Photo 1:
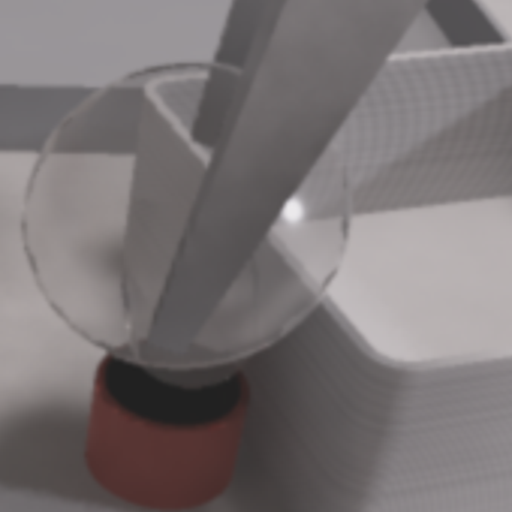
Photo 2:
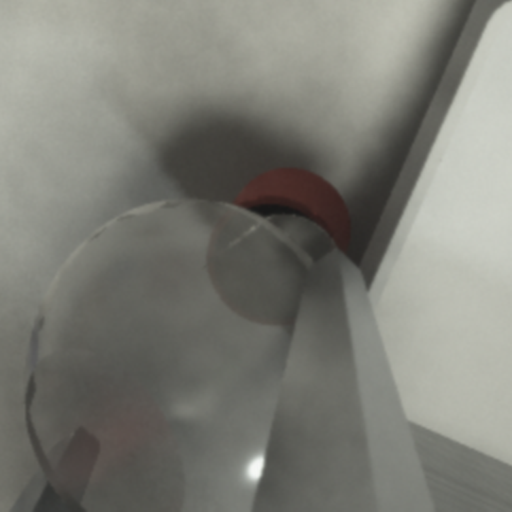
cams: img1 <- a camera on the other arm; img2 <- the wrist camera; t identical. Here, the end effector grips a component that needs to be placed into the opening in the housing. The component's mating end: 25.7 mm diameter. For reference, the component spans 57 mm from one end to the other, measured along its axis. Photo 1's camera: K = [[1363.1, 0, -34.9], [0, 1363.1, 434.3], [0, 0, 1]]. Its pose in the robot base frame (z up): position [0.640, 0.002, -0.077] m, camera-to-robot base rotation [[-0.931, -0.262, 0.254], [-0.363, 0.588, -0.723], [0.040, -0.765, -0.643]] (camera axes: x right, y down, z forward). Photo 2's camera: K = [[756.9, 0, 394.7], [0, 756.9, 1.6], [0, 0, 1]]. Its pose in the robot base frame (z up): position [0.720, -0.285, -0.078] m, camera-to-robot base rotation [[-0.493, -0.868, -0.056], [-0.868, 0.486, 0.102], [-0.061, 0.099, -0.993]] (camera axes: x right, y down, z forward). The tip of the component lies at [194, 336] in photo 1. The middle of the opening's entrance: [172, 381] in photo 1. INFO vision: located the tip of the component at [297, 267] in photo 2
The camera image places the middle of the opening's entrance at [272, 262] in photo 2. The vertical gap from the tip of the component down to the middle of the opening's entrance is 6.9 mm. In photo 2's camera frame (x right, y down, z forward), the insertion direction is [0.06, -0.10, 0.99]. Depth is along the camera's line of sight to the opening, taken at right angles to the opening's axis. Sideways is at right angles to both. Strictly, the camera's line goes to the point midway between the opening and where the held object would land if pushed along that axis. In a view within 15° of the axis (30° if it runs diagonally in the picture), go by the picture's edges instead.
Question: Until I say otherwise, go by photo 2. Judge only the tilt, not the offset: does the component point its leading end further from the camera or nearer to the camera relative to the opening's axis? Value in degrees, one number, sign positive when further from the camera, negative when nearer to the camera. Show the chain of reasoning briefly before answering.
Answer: Leading end at [297, 267]
50 mm back along its center line: [132, 417]
If it were straight, that would be at [235, 414]
The difference has a component of 61.8 px further from the camera
At about 5.94 px/mm, that's 61.8 / 5.94 = 10.4 mm
Its back end leans asin(10.4 / 50) = 12° that way, so its leading end points nearer to the camera
Answer: -12
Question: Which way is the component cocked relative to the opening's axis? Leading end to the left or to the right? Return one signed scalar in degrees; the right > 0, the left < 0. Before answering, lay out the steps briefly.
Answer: Leading end at [297, 267]
50 mm back along its center line: [132, 417]
If it were straight, that would be at [235, 414]
The difference has a component of 93.0 px to the left
At about 6.44 px/mm, that's 93.0 / 6.44 = 14.4 mm
Its back end leans asin(14.4 / 50) = 17° that way, so its leading end points to the right
Answer: 17
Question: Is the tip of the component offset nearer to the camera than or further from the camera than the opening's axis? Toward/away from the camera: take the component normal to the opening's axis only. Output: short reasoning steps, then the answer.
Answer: Photo 2: leading end at [297, 267], opening at [272, 262]
Photo 1: leading end at [194, 336], opening at [172, 381]
Let g be the gap along the axis, d the offset away from photo 2's camera, and s the offset to the right in photo 2
s ≈ 5.5 mm
In photo 2 it looks -1.3 mm out along the axis: 0.46 g + 0.89 d - 0.03 s = -1.3
In photo 1 it looks 9.6 mm out along the axis: 0.8 g - 0.53 d + 0.27 s = 9.6
Solving: g = 6.9 mm, d = -4.9 mm
Answer: Nearer
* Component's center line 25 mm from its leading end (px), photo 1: [187, 254]
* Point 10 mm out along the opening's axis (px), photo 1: [179, 341]
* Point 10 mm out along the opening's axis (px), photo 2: [262, 282]
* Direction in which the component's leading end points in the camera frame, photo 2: [0.41, -0.16, 0.90]
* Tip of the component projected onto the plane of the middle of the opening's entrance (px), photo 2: [303, 254]
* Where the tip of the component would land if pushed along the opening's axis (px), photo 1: [189, 364]
